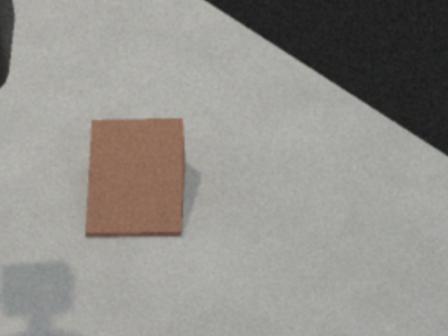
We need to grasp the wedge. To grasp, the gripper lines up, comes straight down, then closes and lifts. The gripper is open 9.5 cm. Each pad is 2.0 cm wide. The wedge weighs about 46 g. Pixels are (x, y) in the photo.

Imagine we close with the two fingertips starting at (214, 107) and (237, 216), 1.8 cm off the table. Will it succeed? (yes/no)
no
